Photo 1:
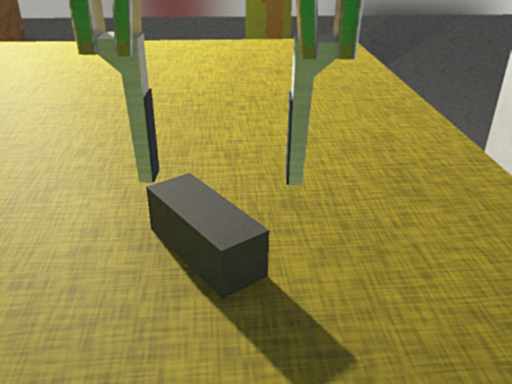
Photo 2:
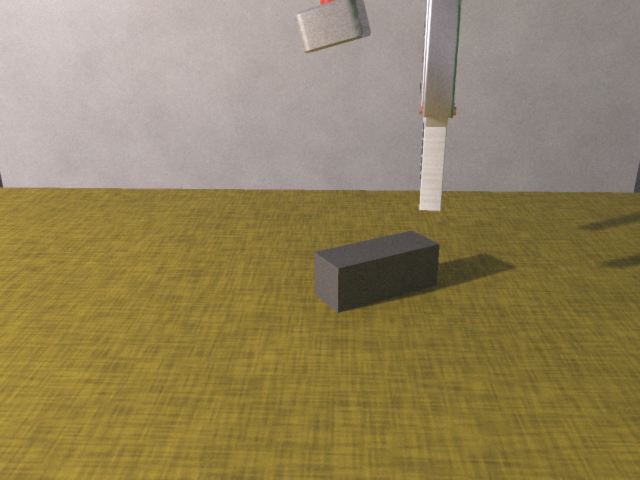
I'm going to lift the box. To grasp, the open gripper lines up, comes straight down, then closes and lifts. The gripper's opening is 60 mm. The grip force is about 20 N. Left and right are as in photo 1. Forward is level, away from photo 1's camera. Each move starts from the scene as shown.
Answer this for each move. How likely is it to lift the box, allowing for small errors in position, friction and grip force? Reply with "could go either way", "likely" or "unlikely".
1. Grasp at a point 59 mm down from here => unlikely
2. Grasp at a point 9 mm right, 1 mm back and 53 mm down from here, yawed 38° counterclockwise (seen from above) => likely
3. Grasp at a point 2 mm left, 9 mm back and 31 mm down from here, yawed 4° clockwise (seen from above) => unlikely
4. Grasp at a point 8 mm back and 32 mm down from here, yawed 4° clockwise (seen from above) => unlikely
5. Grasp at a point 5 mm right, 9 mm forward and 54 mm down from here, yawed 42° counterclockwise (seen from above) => likely
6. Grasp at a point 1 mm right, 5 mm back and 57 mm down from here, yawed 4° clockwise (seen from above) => unlikely
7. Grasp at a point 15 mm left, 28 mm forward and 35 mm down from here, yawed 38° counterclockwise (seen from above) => could go either way
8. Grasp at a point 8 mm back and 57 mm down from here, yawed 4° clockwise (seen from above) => unlikely
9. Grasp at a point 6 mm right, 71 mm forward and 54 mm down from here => unlikely
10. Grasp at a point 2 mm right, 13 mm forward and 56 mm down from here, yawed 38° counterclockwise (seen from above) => likely
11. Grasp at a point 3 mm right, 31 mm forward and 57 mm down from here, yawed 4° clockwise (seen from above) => unlikely
